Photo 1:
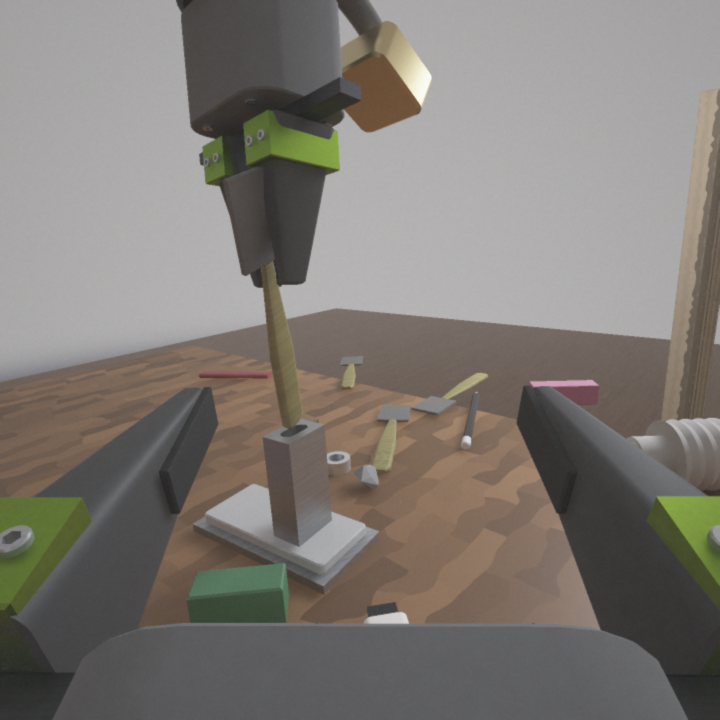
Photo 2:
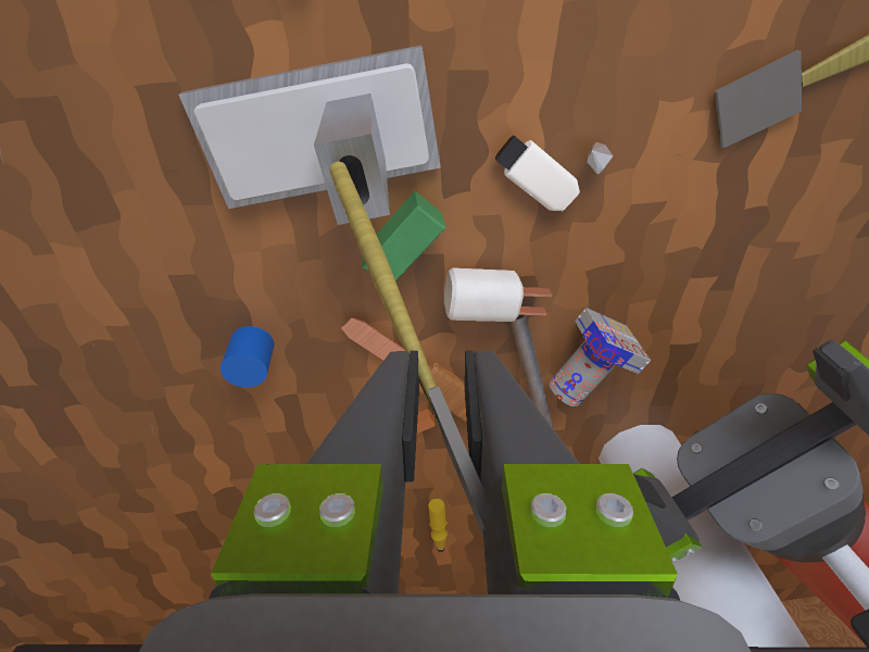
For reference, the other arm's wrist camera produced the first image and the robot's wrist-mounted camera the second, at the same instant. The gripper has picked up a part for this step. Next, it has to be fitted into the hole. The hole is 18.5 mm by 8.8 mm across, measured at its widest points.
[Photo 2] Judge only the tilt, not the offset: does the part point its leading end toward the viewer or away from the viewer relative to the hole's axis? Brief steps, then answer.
Leading end at (339, 174)
50 mm back along its center line: (381, 273)
If it were straight, that would be at (330, 241)
The difference has a component of 31.3 px away from the viewer
At about 3.23 px/mm, that's 31.3 / 3.23 = 9.7 mm
Its back end leans asin(9.7 / 50) = 11° that way, so its leading end points toward the viewer
Final answer: Toward
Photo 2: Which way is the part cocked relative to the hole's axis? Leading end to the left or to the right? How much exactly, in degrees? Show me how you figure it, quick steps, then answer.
Leading end at (339, 174)
50 mm back along its center line: (381, 273)
If it were straight, that would be at (330, 241)
The difference has a component of 55.0 px to the right
At about 3.71 px/mm, that's 55.0 / 3.71 = 14.8 mm
Its back end leans asin(14.8 / 50) = 17° that way, so its leading end points to the left
Final answer: 17° left
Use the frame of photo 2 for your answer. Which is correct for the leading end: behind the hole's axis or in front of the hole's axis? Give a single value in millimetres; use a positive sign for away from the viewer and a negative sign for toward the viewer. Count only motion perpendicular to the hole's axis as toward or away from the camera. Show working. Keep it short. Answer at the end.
Photo 2: leading end at (339, 174), hole at (353, 181)
Photo 1: leading end at (293, 423), hole at (294, 430)
Let g be the gap along the axis, d the offset away from photo 2's camera, and s the offset to the right in photo 2
s ≈ -5.1 mm
In photo 2 it looks -1.8 mm out along the axis: 0.35 g + 0.94 d + 0.04 s = -1.8
In photo 1 it looks 3.8 mm out along the axis: 0.92 g - 0.16 d - 0.35 s = 3.8
Solving: g = 1.8 mm, d = -2.4 mm
Final answer: -2.4
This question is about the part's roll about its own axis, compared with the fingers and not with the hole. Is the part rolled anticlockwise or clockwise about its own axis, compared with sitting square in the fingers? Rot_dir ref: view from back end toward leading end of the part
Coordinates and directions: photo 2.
Anticlockwise
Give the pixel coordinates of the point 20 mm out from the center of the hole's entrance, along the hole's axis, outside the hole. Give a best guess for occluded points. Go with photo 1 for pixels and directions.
(290, 396)
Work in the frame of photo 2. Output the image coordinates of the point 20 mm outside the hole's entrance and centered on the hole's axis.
(352, 204)
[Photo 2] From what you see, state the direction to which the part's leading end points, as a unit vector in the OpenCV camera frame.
[-0.35, -0.74, 0.58]
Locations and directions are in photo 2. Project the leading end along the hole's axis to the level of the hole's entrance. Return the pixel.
(339, 172)
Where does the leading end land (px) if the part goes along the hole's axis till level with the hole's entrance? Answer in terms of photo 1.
(293, 426)
